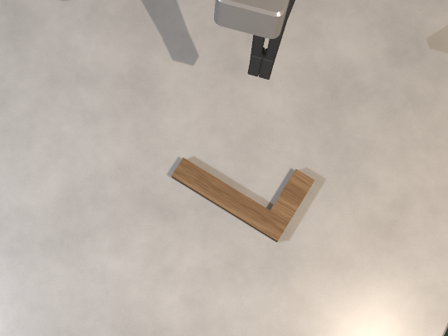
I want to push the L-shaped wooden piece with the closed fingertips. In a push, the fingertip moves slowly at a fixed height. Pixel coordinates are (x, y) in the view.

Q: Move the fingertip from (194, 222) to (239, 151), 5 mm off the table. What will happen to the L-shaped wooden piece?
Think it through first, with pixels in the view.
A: In the view, it goes mostly up.
The center of mass is at (247, 198).
The push's line passes left of the center of mass.
Pushing up, left of the center of mass, turns it clockwise.
Answer: It slides, and turns clockwise by about 50° (seen from above).
